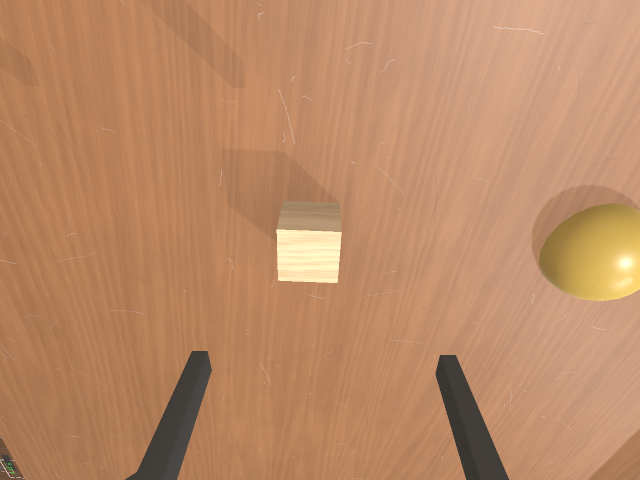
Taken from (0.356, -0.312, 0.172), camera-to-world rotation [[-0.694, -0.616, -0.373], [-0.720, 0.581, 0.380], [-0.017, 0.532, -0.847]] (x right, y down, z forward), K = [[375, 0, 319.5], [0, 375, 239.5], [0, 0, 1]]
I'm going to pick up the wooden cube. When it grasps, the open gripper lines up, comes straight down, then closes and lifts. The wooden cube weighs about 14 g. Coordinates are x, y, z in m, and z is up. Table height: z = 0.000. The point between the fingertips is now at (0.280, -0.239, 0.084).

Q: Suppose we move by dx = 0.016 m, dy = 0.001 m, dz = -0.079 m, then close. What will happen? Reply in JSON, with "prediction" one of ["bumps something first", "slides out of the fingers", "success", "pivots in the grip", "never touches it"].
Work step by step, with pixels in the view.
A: Open fingertips: (224, 222) and (378, 224)
Their height above the table: 0.005 m
Way in: clear.
The fingers overlap it by 0.024 m from their tips.
Width at the pads: 0.028 m
Once gripped, the pads press on it head-on.
Weight: about 14 g
Center of mass: (309, 240), 0.005 m horizontally from the middle of where it's gripped
The pads can hold that.
Answer: {"prediction": "success"}

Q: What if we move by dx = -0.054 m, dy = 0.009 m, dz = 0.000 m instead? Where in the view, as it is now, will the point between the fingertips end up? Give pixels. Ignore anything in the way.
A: (398, 437)

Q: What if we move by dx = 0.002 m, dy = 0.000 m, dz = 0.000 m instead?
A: (318, 359)
